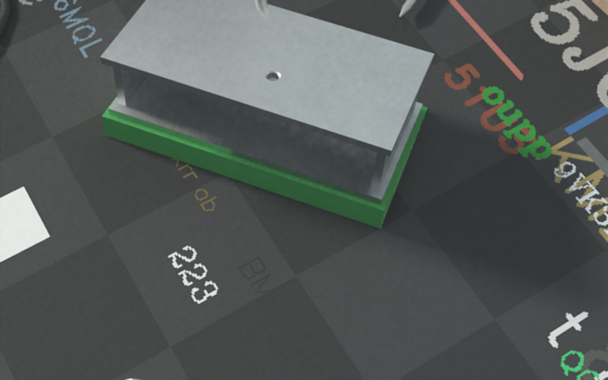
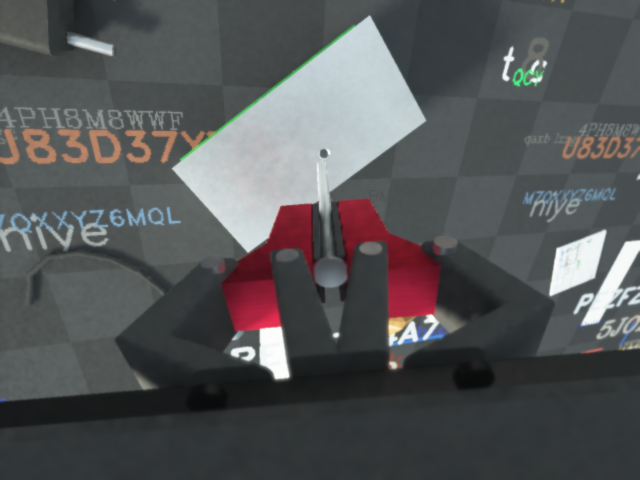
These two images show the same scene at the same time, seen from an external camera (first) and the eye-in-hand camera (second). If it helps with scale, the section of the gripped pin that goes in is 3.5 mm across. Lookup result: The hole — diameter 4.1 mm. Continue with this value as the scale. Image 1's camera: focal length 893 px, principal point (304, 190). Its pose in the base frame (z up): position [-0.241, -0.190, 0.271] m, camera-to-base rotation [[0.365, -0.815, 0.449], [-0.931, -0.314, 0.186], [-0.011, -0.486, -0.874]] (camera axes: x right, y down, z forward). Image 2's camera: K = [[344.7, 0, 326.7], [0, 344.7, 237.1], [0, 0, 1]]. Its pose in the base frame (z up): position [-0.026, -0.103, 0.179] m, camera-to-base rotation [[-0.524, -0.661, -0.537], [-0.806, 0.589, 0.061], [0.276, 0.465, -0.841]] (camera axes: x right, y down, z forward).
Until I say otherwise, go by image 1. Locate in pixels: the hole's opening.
(273, 75)
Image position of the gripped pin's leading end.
(266, 19)
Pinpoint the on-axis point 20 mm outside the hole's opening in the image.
(275, 28)
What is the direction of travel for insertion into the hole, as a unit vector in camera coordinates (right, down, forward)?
[-0.06, 0.63, 0.77]
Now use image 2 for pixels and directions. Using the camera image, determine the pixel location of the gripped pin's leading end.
(321, 160)
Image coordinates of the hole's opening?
(324, 153)
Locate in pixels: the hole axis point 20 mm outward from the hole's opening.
(332, 159)
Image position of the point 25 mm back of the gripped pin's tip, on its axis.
(323, 186)
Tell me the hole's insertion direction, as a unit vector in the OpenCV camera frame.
[-0.17, -0.33, 0.93]
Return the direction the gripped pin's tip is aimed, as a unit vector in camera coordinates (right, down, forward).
[-0.04, -0.53, 0.85]
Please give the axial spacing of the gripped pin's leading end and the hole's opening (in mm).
20
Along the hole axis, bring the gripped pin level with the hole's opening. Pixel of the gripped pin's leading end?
(313, 154)
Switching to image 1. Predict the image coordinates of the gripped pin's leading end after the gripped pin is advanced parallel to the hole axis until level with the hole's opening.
(264, 67)
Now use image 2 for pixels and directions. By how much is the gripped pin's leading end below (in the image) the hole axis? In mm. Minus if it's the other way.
0
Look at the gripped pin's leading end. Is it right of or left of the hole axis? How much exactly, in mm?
5 mm left
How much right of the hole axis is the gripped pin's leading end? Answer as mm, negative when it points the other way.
-5
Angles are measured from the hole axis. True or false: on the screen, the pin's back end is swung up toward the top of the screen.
False
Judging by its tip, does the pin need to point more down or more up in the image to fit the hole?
down
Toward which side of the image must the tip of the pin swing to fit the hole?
Left
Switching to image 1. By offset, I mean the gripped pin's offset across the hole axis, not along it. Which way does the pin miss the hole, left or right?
left
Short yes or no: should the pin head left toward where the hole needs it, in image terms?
No
